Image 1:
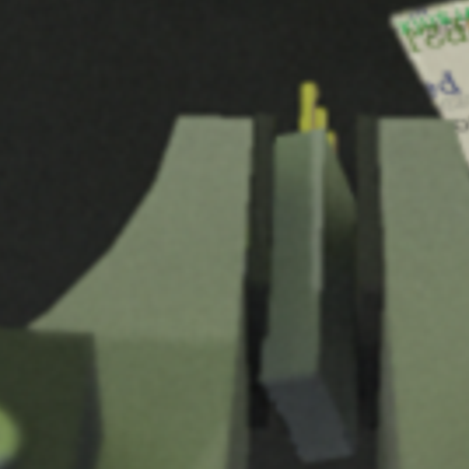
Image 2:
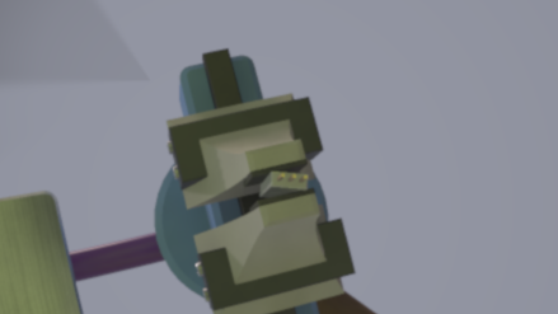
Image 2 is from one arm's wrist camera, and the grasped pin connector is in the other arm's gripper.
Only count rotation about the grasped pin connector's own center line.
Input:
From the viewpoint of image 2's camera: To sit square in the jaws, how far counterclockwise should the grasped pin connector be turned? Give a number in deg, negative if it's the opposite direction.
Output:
18
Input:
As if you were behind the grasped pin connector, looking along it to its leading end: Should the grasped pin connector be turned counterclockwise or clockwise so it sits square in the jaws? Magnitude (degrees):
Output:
18 deg clockwise
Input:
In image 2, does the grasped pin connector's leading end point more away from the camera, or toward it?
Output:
Toward
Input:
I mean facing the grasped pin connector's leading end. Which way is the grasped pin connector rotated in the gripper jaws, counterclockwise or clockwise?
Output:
Clockwise
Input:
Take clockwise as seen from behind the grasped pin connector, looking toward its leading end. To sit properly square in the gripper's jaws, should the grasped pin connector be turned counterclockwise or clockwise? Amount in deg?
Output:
18 deg clockwise
